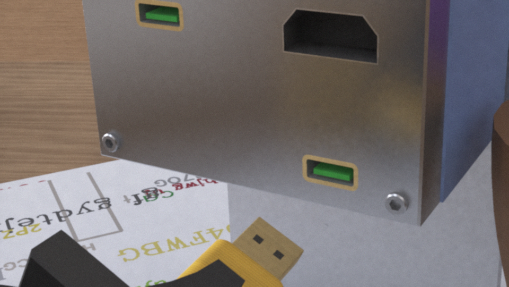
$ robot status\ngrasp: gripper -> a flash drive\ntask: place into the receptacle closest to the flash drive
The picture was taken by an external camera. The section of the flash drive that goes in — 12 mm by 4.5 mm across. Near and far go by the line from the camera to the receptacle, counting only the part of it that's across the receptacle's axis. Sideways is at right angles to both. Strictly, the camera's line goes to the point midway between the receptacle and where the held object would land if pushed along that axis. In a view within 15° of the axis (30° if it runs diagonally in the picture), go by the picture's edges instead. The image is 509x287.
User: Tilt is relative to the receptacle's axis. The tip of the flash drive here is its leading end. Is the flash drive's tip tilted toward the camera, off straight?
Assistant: Yes.

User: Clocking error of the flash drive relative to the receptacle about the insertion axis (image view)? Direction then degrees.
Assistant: CW 29 deg

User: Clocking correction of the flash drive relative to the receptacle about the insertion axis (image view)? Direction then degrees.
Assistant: CCW 29 deg

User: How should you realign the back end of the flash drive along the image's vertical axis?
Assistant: Tilt it up

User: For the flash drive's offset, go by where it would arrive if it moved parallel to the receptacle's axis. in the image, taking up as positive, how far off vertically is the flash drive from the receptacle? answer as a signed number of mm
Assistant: -3 mm

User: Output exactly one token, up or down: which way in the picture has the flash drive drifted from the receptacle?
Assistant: down
